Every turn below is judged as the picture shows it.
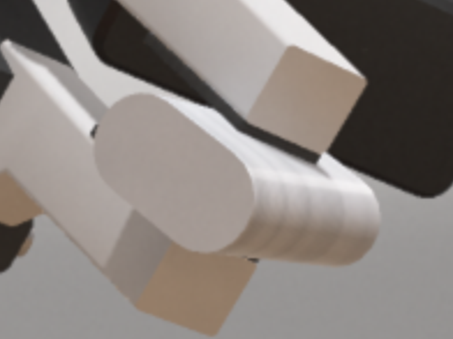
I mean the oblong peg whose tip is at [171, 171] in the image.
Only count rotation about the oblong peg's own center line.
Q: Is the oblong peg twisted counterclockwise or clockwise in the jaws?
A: clockwise
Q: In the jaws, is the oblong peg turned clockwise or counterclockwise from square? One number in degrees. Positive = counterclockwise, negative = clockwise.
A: -2
